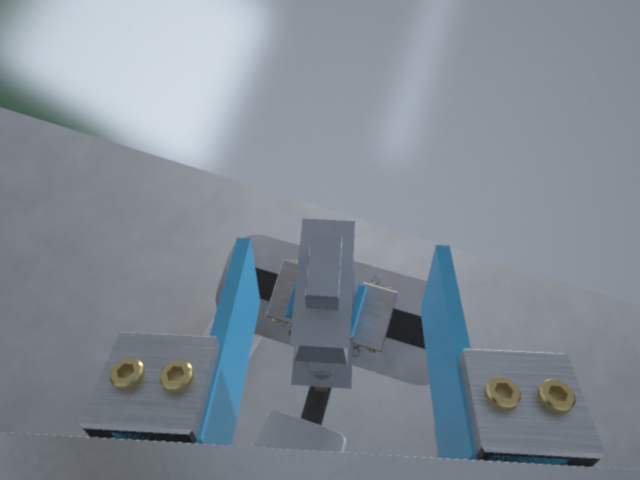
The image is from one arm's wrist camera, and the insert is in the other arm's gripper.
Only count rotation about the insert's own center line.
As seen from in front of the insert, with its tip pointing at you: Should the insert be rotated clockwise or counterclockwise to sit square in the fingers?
Clockwise
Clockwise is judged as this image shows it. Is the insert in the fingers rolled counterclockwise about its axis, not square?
Yes
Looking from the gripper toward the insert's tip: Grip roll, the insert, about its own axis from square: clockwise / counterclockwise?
Clockwise
